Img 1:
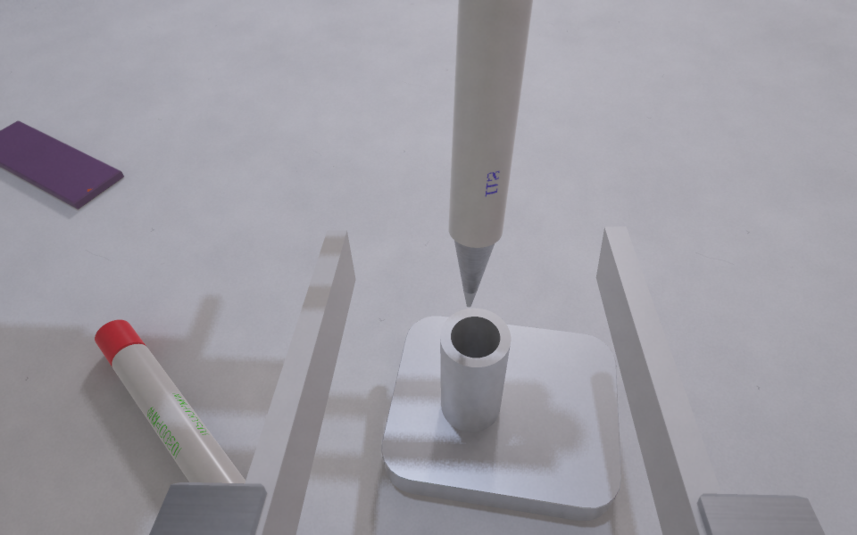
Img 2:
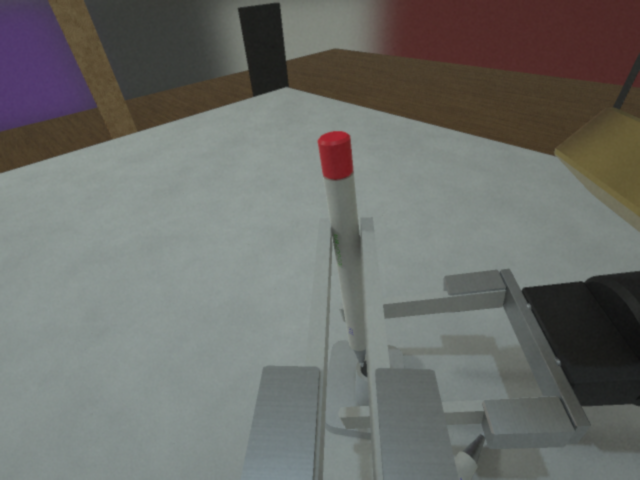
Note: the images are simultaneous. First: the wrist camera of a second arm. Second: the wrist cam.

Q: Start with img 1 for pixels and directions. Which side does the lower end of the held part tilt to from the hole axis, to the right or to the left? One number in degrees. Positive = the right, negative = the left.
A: -1.3

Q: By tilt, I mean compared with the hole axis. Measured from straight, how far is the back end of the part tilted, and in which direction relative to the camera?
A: 5.3°, away from the camera

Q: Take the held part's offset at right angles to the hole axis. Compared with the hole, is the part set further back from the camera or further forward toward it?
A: Further back

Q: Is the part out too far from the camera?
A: Yes
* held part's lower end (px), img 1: (468, 305)
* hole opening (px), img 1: (475, 336)
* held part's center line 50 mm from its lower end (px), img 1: (483, 132)
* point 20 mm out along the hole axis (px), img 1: (478, 288)
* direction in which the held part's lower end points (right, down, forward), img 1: [-0.01, 0.71, 0.70]
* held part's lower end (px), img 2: (362, 366)
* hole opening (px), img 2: (370, 368)
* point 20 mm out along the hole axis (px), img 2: (371, 351)
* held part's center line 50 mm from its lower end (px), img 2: (355, 314)
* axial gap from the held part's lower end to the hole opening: 6 mm
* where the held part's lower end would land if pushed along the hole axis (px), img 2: (362, 371)
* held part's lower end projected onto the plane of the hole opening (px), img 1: (468, 319)

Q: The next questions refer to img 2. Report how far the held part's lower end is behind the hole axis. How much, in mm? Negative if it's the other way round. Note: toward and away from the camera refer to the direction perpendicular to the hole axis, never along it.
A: -2
